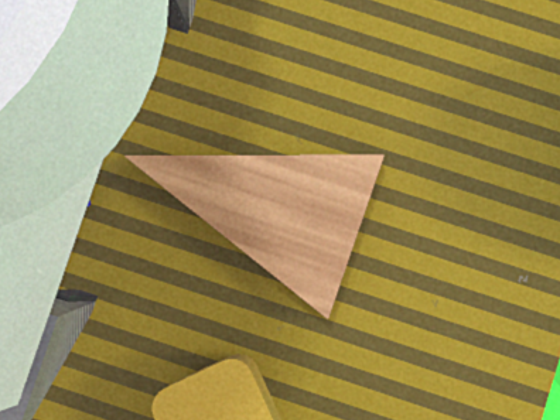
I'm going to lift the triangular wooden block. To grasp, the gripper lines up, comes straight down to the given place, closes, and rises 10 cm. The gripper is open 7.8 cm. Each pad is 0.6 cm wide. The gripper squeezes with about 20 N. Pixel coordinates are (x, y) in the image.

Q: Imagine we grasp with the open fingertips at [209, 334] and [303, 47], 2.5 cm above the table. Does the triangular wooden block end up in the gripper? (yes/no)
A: no
